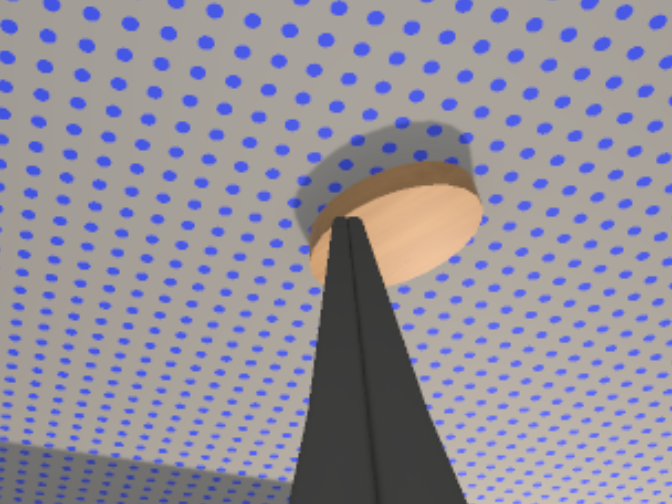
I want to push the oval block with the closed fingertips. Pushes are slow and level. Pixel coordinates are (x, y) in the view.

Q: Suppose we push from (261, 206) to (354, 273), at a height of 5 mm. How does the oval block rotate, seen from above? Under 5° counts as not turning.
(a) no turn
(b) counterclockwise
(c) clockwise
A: b
